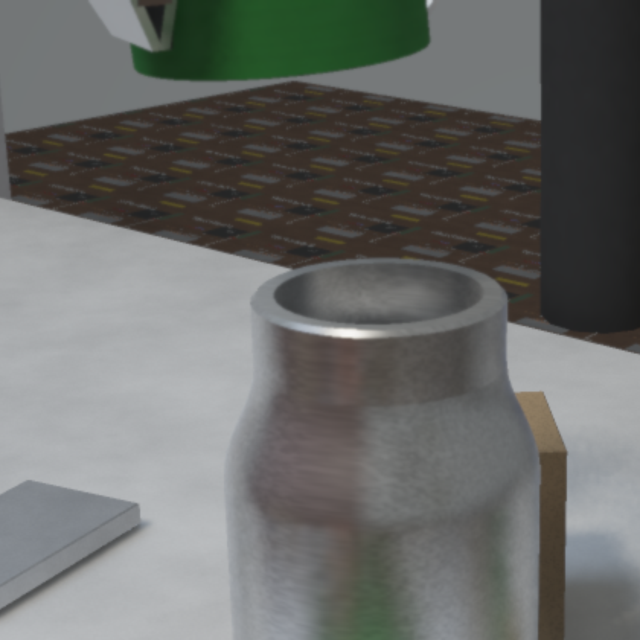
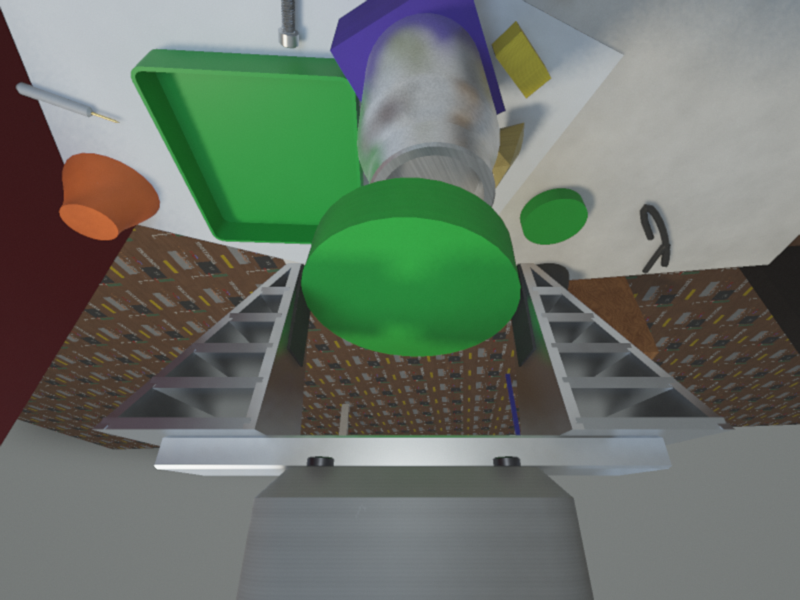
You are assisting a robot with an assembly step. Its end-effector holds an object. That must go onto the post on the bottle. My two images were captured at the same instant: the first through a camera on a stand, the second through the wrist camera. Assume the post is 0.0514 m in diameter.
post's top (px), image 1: (379, 292)
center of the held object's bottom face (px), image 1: (284, 54)
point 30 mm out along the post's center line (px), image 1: (376, 145)
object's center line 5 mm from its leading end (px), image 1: (281, 28)
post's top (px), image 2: (431, 202)
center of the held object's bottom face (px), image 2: (411, 262)
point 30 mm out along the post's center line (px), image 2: (435, 257)
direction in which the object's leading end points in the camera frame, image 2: [0.06, -0.77, 0.63]
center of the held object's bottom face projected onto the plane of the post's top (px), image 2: (410, 166)
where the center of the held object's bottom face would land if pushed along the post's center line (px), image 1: (293, 283)
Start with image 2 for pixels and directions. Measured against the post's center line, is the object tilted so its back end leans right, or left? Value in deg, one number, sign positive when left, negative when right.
3
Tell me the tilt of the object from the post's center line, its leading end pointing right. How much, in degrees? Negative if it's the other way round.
3
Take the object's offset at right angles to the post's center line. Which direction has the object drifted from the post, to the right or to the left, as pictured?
It has drifted to the left.
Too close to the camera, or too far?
Too close.
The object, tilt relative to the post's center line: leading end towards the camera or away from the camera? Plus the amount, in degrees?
4° away
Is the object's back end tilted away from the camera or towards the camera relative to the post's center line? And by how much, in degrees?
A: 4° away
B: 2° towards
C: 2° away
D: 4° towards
D
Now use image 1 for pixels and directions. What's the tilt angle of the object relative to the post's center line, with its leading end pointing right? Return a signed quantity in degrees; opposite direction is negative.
5
